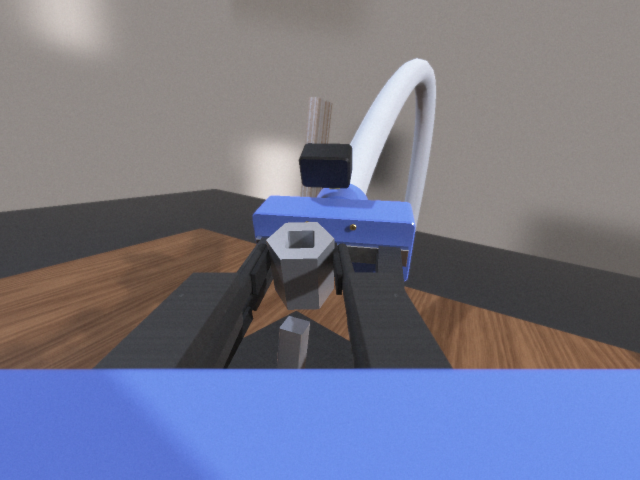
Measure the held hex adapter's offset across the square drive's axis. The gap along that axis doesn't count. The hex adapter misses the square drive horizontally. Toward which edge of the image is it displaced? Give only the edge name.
right
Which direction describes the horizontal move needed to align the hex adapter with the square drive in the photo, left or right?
Left
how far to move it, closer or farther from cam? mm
closer, 7.8 mm
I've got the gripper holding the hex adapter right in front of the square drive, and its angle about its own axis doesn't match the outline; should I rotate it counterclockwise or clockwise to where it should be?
Rotate it 18° clockwise.
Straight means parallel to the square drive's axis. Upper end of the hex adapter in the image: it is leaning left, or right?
left
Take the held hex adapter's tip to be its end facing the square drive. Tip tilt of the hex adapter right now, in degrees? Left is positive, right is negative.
-8°
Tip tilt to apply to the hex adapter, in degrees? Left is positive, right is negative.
+8°
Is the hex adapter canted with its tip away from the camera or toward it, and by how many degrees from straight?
Tip away from the camera, 20°
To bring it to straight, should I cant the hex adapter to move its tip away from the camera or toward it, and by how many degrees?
Tip toward the camera, 20°
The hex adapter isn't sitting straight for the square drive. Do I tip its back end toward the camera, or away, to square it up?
Away
